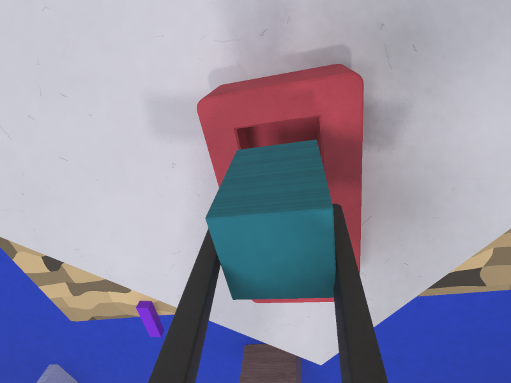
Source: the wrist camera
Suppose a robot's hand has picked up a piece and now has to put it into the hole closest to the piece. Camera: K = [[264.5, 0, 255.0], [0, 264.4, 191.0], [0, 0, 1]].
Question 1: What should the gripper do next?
It's lined up and straight, so push it straight in.
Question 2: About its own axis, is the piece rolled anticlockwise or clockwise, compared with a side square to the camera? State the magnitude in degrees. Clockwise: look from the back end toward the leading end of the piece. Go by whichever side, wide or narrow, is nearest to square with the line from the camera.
11° anticlockwise
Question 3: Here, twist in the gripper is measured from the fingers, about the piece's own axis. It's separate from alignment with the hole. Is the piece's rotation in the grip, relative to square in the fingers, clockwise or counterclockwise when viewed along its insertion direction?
Counterclockwise
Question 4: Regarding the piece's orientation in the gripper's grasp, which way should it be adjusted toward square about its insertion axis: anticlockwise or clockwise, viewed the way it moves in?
Clockwise
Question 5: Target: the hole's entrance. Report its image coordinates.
(282, 161)
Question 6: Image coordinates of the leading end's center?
(280, 179)
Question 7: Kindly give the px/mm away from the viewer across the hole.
1.6
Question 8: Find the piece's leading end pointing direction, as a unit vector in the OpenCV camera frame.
[0.11, -0.51, 0.85]
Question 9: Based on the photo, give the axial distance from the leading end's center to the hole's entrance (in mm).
20.2
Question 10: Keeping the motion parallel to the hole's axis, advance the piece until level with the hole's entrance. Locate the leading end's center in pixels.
(282, 162)
